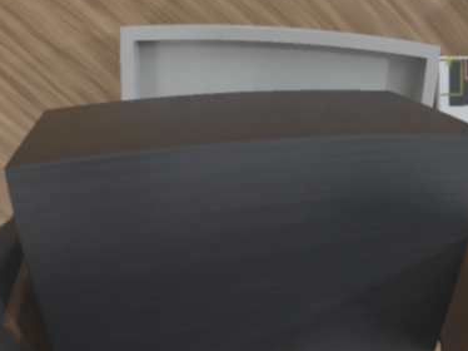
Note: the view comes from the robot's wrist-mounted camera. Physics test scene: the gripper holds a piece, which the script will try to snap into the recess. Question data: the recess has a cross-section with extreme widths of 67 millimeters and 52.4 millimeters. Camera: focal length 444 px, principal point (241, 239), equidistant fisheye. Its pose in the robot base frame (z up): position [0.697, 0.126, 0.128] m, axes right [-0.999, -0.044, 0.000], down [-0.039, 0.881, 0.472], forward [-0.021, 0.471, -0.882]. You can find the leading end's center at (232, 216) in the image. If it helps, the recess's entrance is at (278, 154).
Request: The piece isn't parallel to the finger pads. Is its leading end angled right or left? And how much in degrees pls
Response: 15° left

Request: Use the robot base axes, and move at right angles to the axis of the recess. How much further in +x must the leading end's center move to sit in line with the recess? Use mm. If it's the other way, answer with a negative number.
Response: -10.2

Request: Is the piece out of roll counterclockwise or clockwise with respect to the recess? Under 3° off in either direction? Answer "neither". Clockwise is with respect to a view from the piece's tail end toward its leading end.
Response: neither

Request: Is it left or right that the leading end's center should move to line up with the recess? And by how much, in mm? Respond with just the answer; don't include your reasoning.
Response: 10.6 mm right

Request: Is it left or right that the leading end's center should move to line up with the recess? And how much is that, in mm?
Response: 10.6 mm right

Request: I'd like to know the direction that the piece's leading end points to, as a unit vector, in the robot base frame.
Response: [0.26, -0.01, -0.97]

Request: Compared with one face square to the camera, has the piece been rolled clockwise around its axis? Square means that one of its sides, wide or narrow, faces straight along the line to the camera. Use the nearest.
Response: yes

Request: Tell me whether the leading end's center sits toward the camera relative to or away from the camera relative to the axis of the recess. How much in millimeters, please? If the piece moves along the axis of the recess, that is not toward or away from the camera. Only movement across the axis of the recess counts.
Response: 2.5 mm away

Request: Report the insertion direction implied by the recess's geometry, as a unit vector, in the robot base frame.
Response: [0.00, 0.00, -1.00]

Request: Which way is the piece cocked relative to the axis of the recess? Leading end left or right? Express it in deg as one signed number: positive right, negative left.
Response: -15

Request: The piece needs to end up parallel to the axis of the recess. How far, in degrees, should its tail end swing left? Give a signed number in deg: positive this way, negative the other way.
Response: 15

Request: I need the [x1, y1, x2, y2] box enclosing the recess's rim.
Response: [133, 40, 427, 255]

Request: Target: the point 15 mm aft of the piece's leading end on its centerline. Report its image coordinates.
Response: (255, 258)

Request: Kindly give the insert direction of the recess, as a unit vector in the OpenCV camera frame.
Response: [0.00, -0.47, 0.88]

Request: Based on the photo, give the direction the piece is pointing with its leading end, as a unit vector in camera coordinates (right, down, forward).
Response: [-0.26, -0.48, 0.84]

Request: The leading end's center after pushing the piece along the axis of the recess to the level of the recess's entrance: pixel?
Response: (234, 168)
